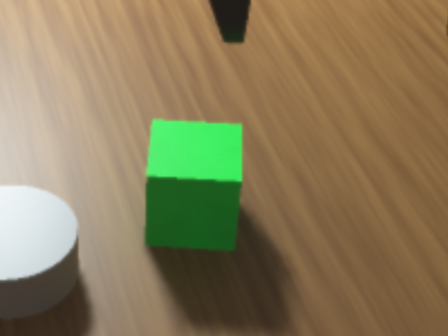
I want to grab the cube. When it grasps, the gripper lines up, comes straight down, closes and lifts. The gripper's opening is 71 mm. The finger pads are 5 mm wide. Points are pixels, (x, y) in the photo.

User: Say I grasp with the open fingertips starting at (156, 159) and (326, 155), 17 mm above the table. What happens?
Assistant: A finger hits the cube on the way in.
